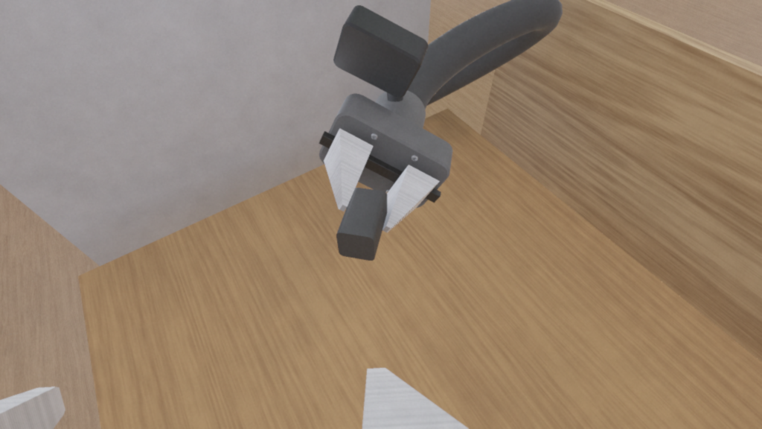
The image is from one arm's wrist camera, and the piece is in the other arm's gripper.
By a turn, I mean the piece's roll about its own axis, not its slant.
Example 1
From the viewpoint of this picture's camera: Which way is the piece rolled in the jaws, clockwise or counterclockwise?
counterclockwise
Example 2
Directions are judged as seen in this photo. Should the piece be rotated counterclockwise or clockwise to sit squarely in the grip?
clockwise
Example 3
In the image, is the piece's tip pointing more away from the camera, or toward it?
toward
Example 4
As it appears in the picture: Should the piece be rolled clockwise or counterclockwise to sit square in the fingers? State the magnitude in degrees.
clockwise, 27°
